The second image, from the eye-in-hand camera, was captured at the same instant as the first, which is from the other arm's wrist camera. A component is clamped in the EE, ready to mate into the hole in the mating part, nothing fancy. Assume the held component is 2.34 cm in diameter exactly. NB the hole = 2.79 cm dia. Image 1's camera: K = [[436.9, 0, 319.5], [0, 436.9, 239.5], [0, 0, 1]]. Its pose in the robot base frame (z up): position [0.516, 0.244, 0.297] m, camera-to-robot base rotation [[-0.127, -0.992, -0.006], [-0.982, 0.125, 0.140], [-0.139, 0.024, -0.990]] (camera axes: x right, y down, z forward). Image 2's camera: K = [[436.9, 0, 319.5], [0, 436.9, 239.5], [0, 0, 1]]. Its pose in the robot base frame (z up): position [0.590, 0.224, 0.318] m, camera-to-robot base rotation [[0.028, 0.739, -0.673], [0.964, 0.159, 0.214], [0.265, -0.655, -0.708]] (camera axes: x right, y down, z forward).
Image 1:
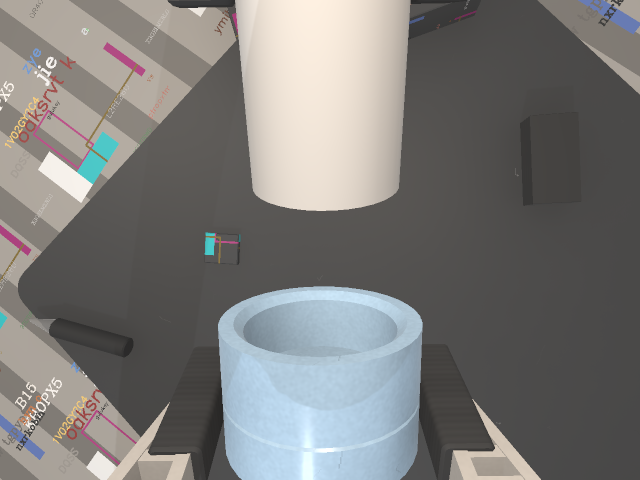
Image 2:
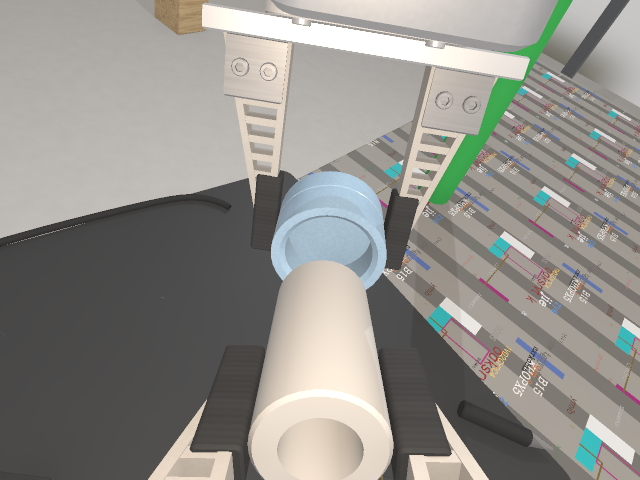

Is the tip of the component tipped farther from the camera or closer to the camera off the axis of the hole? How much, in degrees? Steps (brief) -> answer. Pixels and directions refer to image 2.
If it were straight, the component would be seen about 44° from end-on
It's seen about 29° from end-on
Its rear end leans 44 - 29 = 15° closer to the camera, so its tip points farther from the camera
Final answer: farther, 15°
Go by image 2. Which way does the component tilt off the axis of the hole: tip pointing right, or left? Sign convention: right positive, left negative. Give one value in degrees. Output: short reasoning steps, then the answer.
Tip at (322, 300)
30 mm back along its center line: (321, 375)
If it were straight, that would be at (314, 401)
The difference has a component of 5.1 px right
At about 4.94 px/mm, that's 5.1 / 4.94 = 1.0 mm
Its rear end leans asin(1.0 / 30) = 2° that way, so its tip points left
Final answer: -2
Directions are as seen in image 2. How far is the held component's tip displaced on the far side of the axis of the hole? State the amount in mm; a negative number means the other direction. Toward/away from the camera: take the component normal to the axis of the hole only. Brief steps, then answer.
Image 2: tip at (322, 300), hole at (328, 257)
Image 1: tip at (325, 183), hole at (320, 317)
Let g be the gap along the axis, d the offset away from image 2's camera, and s the offset to the right in image 2
s ≈ -0.7 mm
In image 2 it looks 11.6 mm out along the axis: 0.61 g + 0.79 d = 11.6
In image 1 it looks 21.2 mm out along the axis: 0.93 g + 0.37 d - 0.03 s = 21.2
Solving: g = 24.4 mm, d = -4.2 mm
Final answer: -4.2
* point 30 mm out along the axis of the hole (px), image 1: (318, 148)
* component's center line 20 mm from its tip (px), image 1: (323, 47)
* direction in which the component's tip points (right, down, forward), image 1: [0.02, 0.90, 0.44]
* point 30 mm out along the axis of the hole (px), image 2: (323, 328)
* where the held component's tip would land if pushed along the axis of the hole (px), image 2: (326, 245)
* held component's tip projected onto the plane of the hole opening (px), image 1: (326, 326)
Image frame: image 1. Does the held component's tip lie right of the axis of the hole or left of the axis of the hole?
right
